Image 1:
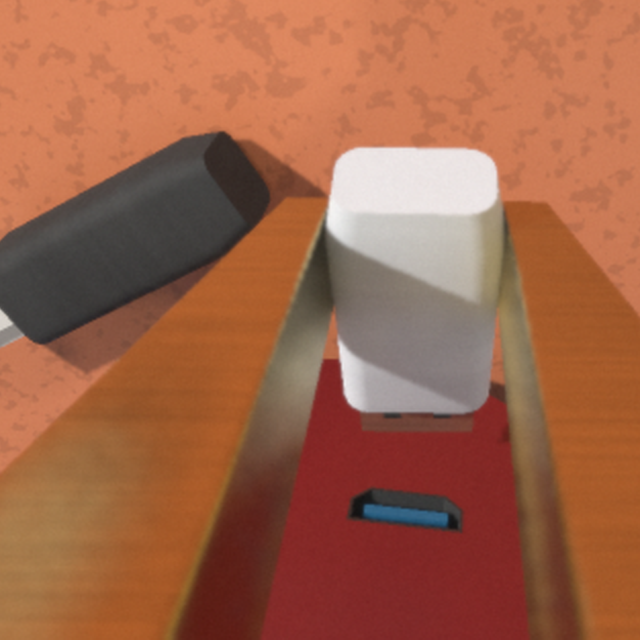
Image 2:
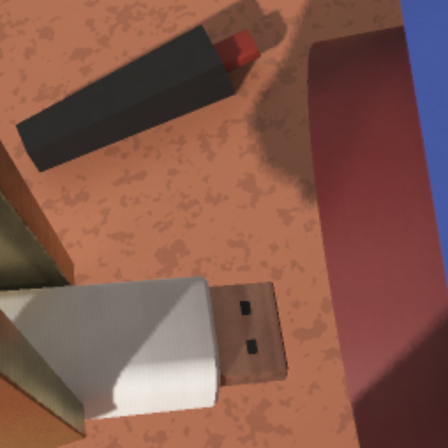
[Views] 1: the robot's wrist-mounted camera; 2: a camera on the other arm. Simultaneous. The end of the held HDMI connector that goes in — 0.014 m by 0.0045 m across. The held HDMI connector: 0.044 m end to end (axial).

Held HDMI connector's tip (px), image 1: (417, 416)
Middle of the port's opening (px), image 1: (406, 508)
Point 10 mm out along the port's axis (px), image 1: (413, 452)
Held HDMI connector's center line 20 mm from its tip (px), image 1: (416, 327)
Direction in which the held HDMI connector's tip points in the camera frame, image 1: [-0.03, 0.71, 0.70]
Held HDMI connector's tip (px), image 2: (279, 333)
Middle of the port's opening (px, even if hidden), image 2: (375, 305)
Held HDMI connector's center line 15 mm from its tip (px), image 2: (165, 344)
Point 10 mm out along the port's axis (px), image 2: (301, 319)
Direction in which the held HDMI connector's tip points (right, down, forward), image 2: [0.95, -0.05, 0.31]
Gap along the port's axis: 13.6 mm
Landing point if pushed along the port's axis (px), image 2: (378, 314)
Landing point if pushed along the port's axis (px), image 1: (408, 492)
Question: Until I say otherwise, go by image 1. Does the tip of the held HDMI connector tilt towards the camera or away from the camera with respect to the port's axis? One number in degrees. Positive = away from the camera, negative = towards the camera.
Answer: 19
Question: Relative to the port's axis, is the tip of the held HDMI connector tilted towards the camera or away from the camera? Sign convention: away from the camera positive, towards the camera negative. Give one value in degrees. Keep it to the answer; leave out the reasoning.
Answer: 19
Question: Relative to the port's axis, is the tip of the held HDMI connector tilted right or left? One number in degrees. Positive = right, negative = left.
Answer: 4
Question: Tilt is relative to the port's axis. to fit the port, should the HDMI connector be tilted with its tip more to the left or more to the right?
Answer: left
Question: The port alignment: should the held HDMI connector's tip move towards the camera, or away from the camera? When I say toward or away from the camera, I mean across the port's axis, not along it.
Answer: Towards
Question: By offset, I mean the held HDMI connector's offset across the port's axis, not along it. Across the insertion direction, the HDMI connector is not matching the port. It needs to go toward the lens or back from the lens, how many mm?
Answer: Toward the lens, 2.7 mm.
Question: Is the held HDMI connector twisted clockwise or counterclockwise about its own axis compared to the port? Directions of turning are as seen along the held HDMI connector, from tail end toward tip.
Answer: Counterclockwise
